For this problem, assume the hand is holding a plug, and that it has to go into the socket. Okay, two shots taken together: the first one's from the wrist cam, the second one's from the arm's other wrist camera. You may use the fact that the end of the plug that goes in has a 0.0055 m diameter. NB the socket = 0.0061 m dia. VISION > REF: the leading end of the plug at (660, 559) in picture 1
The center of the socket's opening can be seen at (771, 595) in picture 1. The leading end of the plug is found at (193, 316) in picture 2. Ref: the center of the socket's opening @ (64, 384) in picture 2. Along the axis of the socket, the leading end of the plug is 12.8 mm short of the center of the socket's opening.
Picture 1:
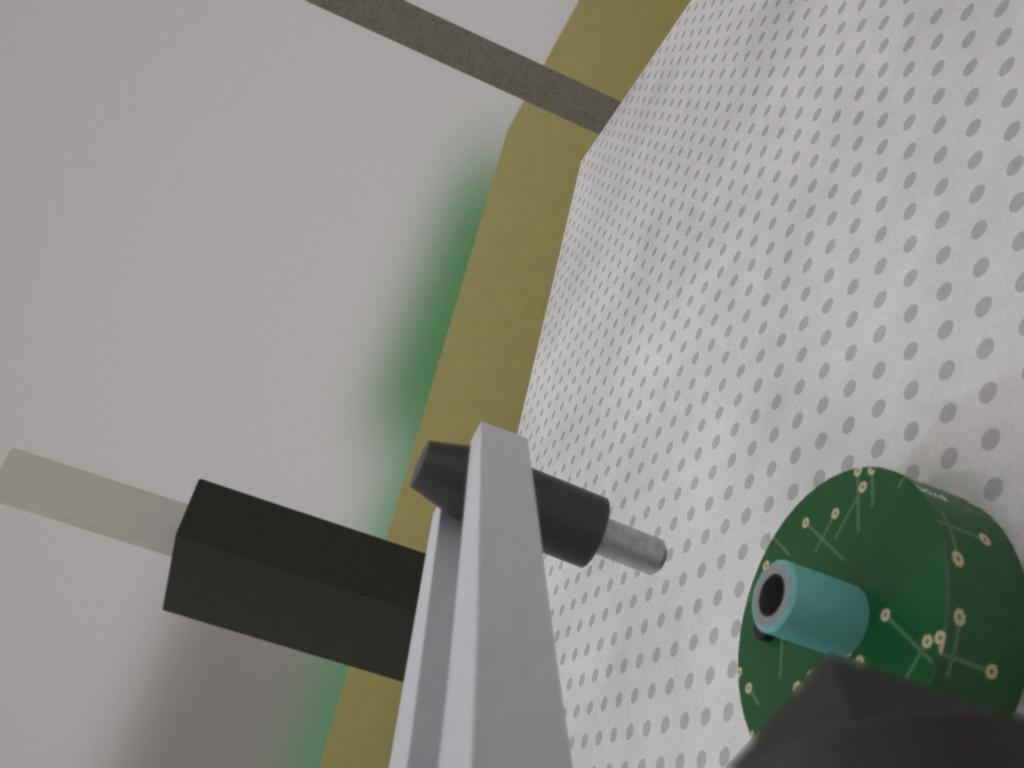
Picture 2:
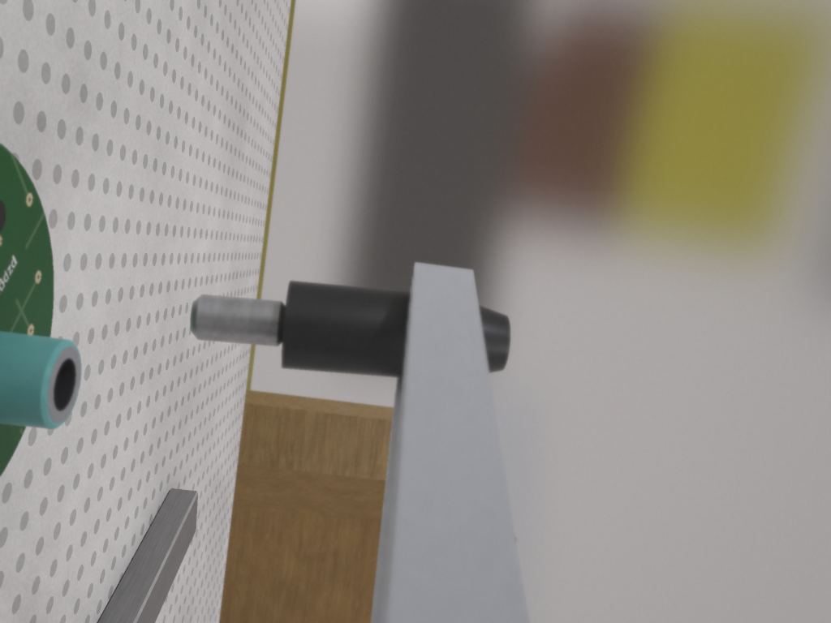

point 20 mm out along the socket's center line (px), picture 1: (644, 550)
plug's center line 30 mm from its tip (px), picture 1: (471, 484)
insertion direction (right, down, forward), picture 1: [0.91, 0.35, 0.21]
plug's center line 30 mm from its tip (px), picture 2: (441, 337)
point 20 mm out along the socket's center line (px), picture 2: (239, 405)
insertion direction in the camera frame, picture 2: [-0.99, -0.13, -0.06]
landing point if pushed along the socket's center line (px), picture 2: (84, 302)
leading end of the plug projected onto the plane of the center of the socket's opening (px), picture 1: (736, 585)
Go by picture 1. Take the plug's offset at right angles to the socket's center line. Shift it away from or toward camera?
Toward
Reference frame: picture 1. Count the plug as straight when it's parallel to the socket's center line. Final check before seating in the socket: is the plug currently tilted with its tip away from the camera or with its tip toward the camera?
It is tilted with its tip 3° toward the camera.
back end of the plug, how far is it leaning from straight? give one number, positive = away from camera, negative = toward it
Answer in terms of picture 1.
+3°
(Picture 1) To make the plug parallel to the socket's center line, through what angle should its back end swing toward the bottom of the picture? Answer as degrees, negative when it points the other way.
2
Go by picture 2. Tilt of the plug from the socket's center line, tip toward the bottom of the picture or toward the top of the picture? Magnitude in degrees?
down, 2°
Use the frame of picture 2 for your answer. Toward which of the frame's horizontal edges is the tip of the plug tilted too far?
Toward the bottom edge
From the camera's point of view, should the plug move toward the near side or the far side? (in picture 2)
Toward the near side.
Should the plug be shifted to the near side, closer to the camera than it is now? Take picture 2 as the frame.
Yes
